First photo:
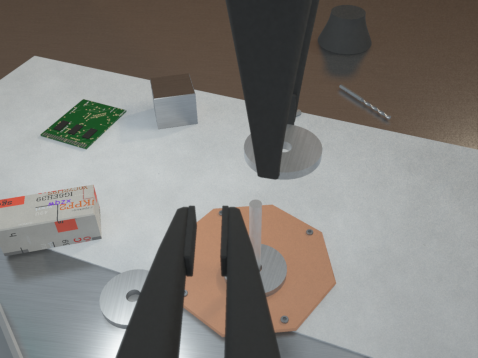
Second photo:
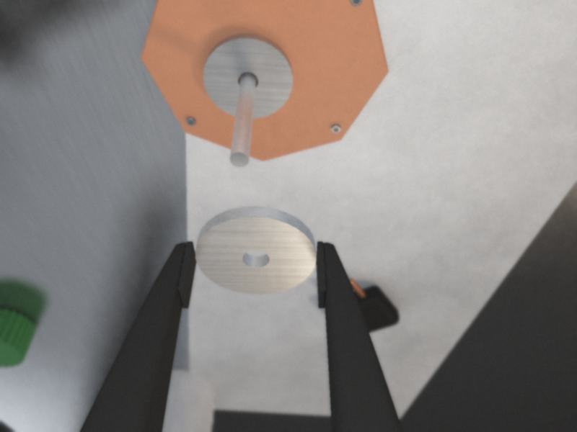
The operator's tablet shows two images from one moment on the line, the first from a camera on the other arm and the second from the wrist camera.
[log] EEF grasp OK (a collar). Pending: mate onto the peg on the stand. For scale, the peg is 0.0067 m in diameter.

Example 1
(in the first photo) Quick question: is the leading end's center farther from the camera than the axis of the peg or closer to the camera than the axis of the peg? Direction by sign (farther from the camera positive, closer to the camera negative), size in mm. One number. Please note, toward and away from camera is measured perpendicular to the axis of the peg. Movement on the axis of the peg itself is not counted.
4.6
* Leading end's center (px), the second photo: (256, 247)
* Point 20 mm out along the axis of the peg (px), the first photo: (256, 175)
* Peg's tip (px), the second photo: (239, 159)
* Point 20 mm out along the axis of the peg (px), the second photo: (234, 199)
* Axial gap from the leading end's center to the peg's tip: 30.2 mm

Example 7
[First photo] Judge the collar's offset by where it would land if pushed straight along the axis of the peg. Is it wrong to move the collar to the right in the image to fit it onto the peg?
Yes

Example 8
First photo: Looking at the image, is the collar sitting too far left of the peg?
No
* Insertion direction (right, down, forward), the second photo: [0.00, -0.71, 0.70]
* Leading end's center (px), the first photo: (282, 154)
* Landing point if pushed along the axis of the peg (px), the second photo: (260, 185)
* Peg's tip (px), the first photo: (255, 203)
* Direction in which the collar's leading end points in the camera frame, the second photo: [0.00, -0.71, 0.70]
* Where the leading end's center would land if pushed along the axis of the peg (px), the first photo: (280, 198)
